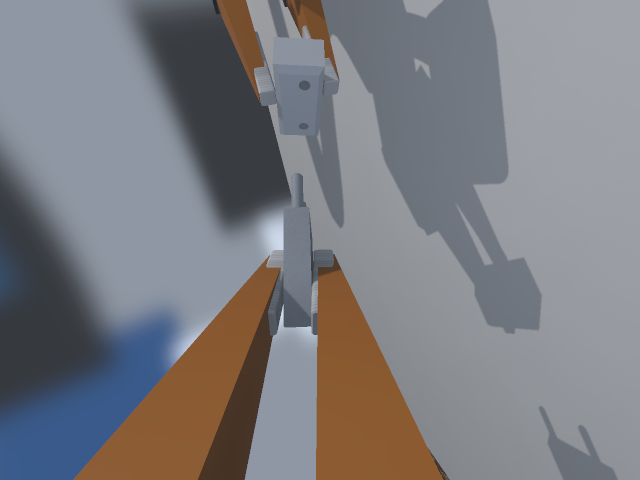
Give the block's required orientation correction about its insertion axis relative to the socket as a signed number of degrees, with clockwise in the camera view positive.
4°
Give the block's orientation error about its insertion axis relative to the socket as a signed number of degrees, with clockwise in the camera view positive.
-4°
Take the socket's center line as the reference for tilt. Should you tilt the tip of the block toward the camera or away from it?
away
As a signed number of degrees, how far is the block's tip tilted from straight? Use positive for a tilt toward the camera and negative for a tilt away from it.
+2°
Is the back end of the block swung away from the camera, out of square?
Yes
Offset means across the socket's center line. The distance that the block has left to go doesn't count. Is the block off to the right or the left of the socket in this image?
The left
